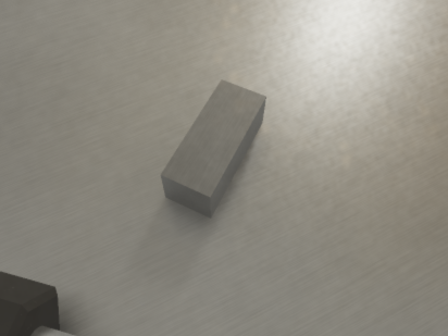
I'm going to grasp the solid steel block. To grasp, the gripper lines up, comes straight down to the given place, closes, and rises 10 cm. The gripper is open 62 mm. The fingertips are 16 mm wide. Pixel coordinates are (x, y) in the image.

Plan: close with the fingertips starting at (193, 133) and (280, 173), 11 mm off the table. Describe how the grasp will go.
It's held firmly, and lifts cleanly.
